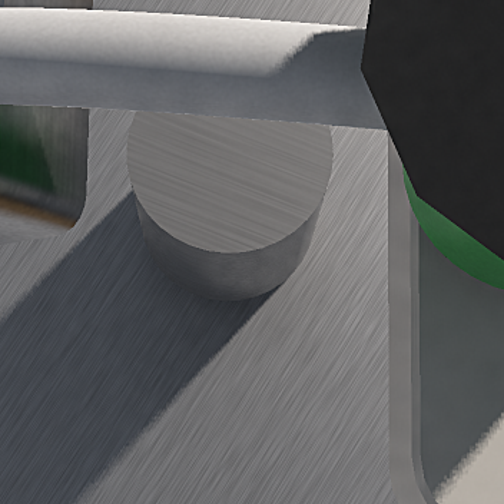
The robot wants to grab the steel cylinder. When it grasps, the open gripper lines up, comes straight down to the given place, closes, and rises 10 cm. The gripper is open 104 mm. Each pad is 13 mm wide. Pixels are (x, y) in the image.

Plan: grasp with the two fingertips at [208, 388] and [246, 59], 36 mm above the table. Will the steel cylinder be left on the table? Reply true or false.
false
